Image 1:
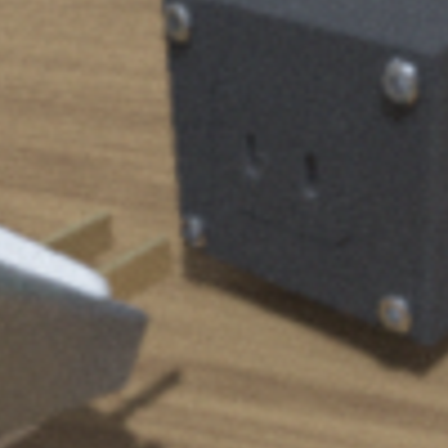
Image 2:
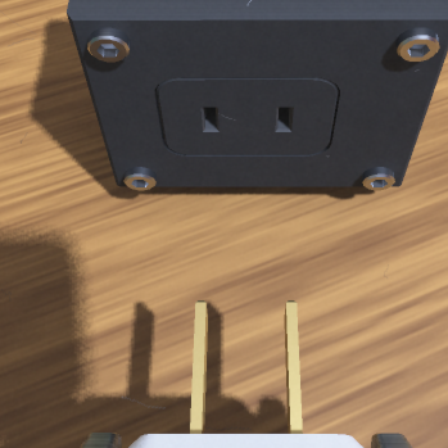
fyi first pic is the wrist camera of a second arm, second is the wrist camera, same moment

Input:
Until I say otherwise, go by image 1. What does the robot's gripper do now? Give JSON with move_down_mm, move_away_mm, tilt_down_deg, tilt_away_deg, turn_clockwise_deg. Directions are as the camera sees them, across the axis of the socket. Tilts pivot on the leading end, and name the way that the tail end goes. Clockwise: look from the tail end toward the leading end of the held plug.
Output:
{"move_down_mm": 0.1, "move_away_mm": -0.2, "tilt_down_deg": 0, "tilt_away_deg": 0, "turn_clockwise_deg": 0}
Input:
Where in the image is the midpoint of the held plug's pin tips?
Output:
[139, 240]
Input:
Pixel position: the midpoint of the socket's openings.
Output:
[278, 165]
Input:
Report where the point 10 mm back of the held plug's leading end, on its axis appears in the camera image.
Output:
[90, 267]
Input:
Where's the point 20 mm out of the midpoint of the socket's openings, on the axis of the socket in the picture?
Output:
[196, 209]
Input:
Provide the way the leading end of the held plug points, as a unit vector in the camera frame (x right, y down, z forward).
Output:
[0.65, -0.40, 0.64]
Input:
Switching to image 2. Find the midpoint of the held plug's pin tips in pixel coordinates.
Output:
[246, 307]
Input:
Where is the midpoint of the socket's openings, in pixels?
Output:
[247, 120]
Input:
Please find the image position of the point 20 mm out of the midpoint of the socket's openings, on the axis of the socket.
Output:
[247, 228]
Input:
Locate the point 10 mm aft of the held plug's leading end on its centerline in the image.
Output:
[246, 380]
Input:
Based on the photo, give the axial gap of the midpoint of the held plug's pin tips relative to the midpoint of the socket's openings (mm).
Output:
32.3
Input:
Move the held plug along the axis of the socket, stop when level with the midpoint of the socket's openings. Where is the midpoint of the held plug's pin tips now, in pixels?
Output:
[246, 120]
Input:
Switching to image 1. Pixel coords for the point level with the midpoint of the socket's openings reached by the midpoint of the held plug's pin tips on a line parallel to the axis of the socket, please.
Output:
[277, 164]
